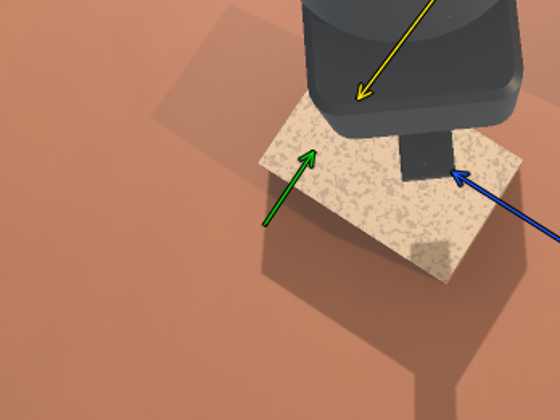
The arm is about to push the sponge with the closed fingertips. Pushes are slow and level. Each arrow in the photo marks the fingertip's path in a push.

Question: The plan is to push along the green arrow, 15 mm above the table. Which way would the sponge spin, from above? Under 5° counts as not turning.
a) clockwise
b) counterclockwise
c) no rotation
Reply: a
